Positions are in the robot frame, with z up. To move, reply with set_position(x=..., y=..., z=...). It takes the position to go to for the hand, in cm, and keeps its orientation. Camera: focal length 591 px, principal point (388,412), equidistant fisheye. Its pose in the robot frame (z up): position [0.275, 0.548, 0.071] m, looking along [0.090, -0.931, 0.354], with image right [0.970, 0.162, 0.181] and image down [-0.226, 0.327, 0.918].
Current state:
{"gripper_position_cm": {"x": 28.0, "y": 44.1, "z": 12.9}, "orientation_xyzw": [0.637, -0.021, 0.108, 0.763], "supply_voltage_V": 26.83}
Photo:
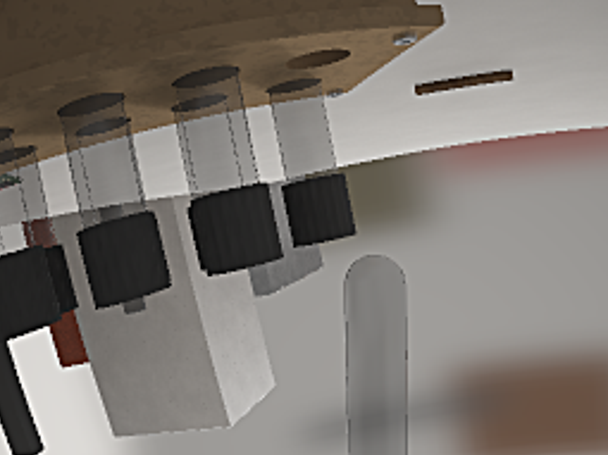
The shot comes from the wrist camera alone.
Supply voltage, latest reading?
26.83 V
